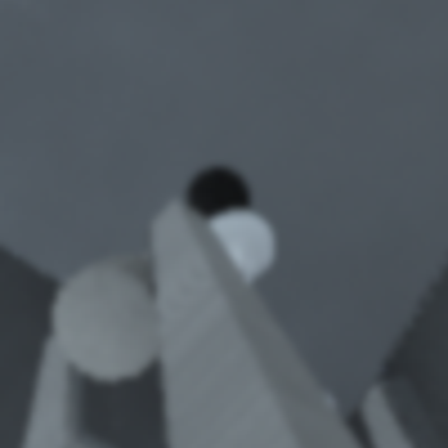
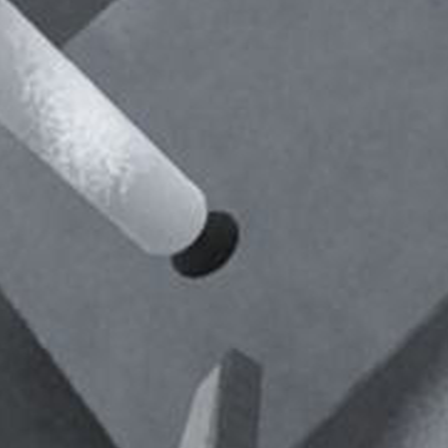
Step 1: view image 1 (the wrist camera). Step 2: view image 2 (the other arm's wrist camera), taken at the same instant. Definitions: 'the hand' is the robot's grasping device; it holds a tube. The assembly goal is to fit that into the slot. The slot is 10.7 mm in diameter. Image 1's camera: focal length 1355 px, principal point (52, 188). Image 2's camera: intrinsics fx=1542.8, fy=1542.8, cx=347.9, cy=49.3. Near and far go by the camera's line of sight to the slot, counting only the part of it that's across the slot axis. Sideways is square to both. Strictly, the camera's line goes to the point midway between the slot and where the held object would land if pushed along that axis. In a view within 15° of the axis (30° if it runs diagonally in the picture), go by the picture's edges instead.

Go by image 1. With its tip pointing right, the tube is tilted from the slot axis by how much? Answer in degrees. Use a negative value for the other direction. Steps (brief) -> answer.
Tip at (241, 244)
50 mm back along its center line: (127, 310)
If it were straight, that would be at (143, 292)
The difference has a component of 15.4 px left
At about 8.57 px/mm, that's 15.4 / 8.57 = 1.8 mm
Its rear end leans asin(1.8 / 50) = 2° that way, so its tip points right
=> +2
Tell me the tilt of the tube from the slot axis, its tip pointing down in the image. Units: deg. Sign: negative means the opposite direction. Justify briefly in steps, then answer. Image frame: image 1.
Tip at (241, 244)
50 mm back along its center line: (127, 310)
If it were straight, that would be at (143, 292)
The difference has a component of 18.9 px down in the image
At about 8.85 px/mm, that's 18.9 / 8.85 = 2.1 mm
Its rear end leans asin(2.1 / 50) = 2° that way, so its tip points up in the image
=> -2
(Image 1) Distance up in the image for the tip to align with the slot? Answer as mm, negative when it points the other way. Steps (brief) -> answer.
Tip at (241, 244), slot at (218, 199)
Gap along the axis ≈ 16.1 mm
Pushed straight in, it lands at (264, 234)
Its miss has a component of 33.1 px down in the image
Scale that way ≈ 6.3 px/mm
Offset = 33.1 / 6.3 = 5.3 mm
=> +5.3
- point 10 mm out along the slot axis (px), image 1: (202, 204)
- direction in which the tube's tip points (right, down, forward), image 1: [0.38, -0.11, 0.92]
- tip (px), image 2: (175, 223)
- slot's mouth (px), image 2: (204, 244)
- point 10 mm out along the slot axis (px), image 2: (170, 205)
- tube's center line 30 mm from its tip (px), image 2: (36, 92)
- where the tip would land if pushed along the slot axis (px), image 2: (232, 285)
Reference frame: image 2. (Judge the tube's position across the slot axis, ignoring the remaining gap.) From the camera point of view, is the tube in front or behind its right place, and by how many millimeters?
In front, 9.1 mm
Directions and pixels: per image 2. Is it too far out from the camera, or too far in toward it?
Too far in toward the camera, 9.1 mm.
